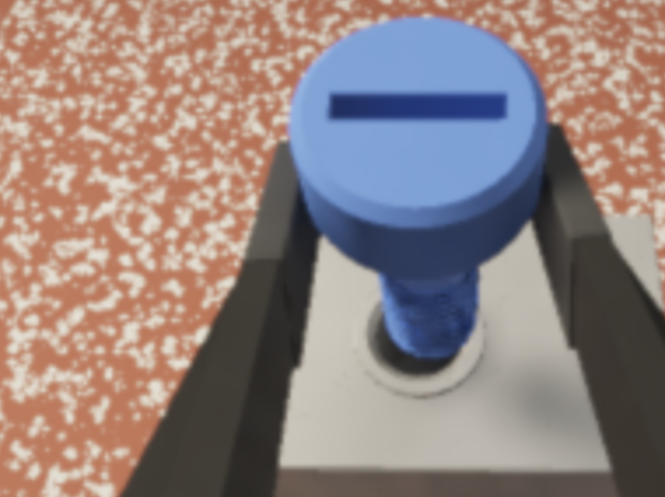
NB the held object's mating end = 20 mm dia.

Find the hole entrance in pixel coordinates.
(419, 331)
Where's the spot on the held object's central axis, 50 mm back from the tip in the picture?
(423, 194)
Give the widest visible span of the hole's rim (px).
90 px
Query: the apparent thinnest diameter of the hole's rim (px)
82 px
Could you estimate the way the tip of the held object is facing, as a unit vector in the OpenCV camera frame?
[0.02, 0.53, 0.85]
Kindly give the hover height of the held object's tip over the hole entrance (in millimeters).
19.2 mm
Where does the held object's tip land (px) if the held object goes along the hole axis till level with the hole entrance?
(431, 352)
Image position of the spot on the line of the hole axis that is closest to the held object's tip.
(419, 294)
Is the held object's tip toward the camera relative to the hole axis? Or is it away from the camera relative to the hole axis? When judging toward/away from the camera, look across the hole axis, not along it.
Toward
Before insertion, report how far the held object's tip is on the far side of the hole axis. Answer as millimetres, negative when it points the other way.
-5.3
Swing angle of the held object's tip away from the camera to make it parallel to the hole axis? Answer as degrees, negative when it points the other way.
-1
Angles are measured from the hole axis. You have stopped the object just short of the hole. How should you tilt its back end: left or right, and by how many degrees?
Right, 2°
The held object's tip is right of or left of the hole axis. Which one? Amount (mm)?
Right, 2.7 mm
